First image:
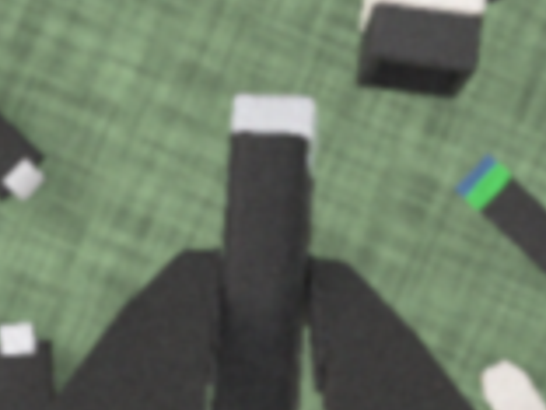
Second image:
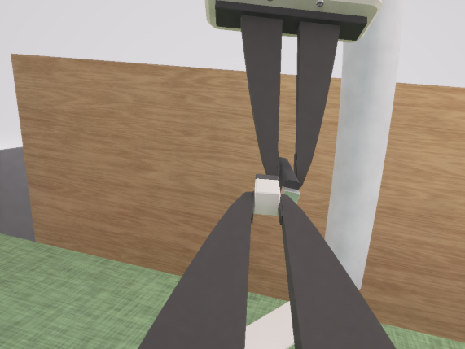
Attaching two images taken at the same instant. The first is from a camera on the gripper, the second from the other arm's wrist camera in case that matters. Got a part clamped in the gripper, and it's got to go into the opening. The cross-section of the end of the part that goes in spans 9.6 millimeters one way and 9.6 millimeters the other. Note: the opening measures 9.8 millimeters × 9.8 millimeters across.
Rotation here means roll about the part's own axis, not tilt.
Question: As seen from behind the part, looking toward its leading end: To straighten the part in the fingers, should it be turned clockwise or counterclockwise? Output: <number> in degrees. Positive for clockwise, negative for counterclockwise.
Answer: 10
